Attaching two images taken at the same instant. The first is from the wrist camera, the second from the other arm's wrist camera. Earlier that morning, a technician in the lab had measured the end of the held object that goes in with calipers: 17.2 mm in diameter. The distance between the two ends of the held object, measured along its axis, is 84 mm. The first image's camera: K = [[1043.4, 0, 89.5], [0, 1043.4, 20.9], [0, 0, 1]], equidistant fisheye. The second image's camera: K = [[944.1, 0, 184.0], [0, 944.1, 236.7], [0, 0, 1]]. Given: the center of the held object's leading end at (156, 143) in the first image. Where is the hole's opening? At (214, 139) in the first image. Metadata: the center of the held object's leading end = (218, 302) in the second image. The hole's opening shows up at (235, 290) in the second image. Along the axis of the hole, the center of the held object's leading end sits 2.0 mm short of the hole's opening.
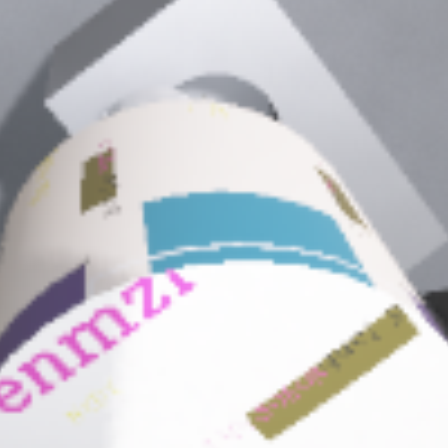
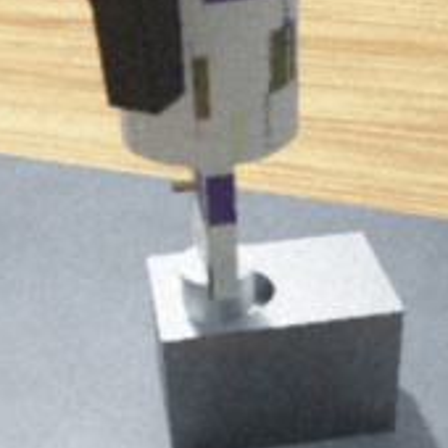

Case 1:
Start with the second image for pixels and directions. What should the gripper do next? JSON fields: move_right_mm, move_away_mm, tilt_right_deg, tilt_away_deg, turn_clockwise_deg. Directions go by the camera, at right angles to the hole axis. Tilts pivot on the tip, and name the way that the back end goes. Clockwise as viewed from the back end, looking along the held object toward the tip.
{"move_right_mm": 4.4, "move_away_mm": 7.5, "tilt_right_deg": 0, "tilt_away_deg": 0, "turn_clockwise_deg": 0}
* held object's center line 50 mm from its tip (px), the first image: (185, 295)
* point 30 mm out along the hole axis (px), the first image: (243, 213)
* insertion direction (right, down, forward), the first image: [0.00, -0.19, 0.98]
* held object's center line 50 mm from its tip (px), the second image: (208, 107)
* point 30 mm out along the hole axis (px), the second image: (231, 182)
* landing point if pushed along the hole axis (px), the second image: (218, 309)
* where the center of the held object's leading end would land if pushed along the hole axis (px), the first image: (155, 139)
